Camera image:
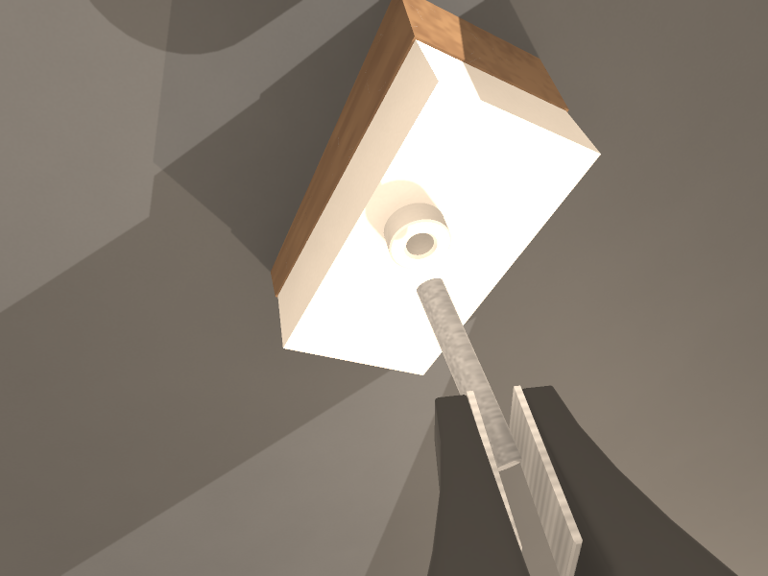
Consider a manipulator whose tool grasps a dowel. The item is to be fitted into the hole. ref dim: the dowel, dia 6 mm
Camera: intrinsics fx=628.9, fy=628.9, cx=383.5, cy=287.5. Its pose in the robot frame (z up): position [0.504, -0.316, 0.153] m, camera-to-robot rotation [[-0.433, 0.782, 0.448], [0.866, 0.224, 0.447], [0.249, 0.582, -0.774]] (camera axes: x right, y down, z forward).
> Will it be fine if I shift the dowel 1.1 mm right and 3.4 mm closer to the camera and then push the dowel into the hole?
Not yet. Tilt the dowel's back end 4° left and 19° closer to the camera, pivoting on its tip. Then make that move, and guide it straight in.

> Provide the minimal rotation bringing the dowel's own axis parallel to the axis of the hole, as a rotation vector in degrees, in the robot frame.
[16, -11, -2]

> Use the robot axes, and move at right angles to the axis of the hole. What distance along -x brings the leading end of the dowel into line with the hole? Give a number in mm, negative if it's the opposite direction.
3.2

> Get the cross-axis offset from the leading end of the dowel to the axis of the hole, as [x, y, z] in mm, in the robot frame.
[-3.2, -1.7, 0.4]

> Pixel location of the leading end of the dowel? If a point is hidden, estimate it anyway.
[429, 286]

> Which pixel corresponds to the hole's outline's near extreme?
[417, 236]

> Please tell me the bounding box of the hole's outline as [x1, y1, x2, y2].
[406, 234, 434, 256]

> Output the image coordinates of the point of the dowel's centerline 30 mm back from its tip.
[487, 417]

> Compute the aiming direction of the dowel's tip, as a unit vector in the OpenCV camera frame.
[-0.33, -0.83, 0.44]

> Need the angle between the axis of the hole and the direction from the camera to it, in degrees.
42°

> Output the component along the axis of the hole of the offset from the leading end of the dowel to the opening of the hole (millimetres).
9.0 mm

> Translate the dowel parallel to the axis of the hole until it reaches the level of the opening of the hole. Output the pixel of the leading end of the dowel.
[419, 258]

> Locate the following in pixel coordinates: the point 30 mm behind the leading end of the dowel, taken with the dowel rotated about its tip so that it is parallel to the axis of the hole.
[470, 401]
